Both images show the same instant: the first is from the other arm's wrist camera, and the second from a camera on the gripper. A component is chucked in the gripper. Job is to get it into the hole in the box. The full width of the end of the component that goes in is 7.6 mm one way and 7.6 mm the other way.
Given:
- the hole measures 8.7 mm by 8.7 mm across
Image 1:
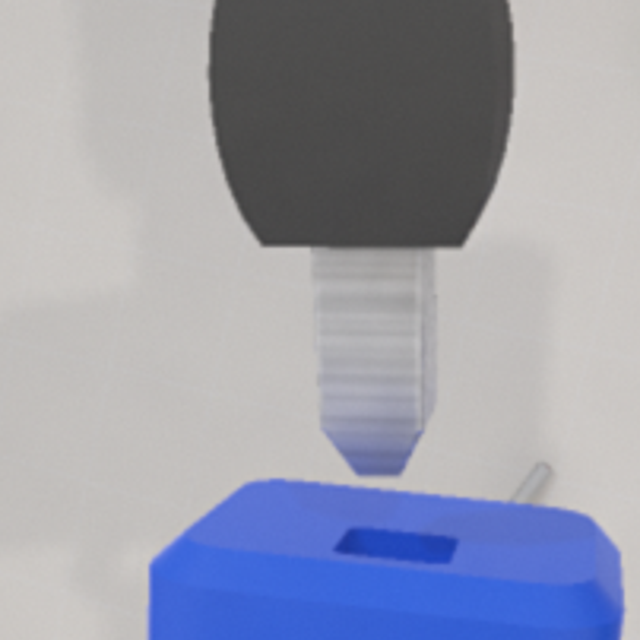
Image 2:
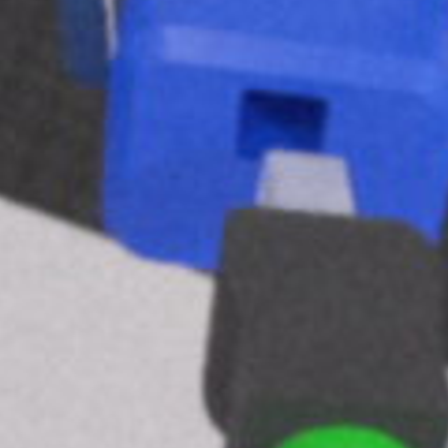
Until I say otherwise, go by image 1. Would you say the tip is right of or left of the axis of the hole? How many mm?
1.7 mm left
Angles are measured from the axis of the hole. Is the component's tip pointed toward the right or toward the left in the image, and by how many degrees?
Toward the right, 5°
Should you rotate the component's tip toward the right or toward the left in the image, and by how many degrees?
Toward the left, 5°
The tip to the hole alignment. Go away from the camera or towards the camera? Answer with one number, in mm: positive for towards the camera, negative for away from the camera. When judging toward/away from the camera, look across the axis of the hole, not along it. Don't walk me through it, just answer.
0.7
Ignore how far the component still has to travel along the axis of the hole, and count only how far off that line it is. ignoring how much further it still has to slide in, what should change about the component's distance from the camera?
make it closer
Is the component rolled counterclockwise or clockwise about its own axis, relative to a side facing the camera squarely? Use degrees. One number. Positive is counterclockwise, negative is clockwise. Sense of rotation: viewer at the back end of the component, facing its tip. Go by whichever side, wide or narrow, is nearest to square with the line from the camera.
-10
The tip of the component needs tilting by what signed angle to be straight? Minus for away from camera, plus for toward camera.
+9°
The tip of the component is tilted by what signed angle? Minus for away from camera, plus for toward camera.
-9°
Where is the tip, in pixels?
(381, 469)
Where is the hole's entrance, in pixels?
(397, 545)
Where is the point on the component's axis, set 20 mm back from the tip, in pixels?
(373, 191)
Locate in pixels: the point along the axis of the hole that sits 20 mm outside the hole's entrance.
(419, 272)
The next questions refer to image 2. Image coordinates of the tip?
(296, 168)
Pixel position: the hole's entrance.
(281, 128)
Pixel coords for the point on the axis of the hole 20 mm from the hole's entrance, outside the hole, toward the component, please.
(273, 260)
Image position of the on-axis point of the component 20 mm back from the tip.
(312, 280)
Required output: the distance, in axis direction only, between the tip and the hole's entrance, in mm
5.5
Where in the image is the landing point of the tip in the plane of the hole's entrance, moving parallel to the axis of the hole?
(298, 134)
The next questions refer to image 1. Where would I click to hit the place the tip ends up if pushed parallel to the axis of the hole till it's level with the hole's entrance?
(376, 541)
